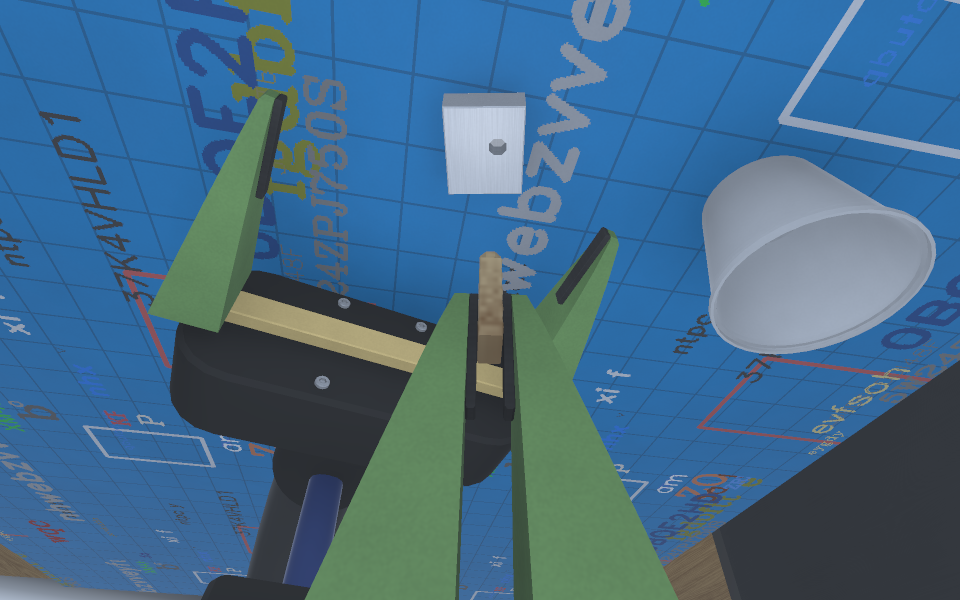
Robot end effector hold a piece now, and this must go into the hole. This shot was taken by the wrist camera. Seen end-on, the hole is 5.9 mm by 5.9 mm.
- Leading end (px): (490, 259)
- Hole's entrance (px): (497, 147)
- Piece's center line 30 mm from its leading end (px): (489, 342)
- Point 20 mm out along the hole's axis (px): (498, 180)
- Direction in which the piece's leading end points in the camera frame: [0.02, -0.68, 0.73]
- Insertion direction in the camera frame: [0.02, -0.72, 0.70]
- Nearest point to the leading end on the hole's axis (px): (499, 245)
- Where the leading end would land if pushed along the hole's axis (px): (490, 160)

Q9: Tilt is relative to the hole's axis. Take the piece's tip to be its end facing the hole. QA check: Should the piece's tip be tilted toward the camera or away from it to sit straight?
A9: The tip should be tilted 2.7° toward the camera.

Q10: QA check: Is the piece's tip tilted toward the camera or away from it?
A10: The tip is tilted 2.7° away from the camera.

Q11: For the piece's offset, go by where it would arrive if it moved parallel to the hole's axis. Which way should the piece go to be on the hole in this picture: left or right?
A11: right

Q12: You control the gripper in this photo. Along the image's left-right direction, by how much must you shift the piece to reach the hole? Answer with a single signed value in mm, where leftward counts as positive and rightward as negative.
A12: -2.5 mm

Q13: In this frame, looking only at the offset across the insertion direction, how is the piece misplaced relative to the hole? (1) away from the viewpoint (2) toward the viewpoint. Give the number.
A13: 1
